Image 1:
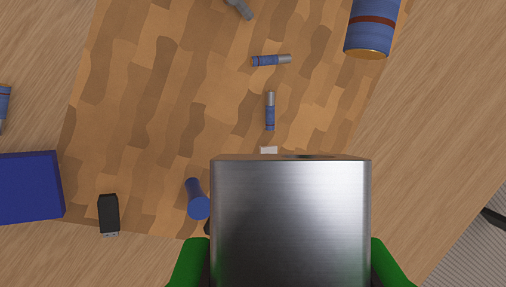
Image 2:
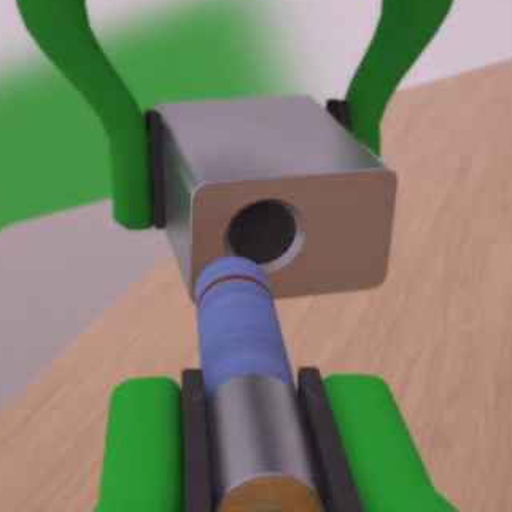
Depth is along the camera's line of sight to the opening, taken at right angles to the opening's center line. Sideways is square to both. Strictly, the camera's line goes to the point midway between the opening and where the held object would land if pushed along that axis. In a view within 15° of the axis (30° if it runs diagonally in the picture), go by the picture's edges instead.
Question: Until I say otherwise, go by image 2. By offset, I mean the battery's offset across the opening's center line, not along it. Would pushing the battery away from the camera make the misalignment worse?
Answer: No
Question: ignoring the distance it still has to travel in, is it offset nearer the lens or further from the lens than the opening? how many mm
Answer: nearer the lens, 11 mm
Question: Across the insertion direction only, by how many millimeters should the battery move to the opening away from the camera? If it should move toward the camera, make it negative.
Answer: +11 mm
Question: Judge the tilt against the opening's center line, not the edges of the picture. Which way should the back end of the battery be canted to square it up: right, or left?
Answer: It should be canted right.
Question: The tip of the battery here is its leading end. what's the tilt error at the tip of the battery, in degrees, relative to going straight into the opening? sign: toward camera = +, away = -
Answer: -8.9°
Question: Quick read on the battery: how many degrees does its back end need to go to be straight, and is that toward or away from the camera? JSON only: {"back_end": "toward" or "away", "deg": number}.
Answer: {"back_end": "away", "deg": 8.9}
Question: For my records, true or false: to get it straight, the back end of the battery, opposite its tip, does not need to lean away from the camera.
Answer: False
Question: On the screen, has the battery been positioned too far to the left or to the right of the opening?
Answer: It has been positioned too far to the left.
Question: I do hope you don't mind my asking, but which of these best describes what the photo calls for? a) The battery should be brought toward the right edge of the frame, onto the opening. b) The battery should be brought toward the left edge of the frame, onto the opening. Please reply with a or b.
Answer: a
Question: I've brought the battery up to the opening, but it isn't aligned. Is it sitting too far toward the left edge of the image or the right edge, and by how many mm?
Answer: The left edge, 8 mm
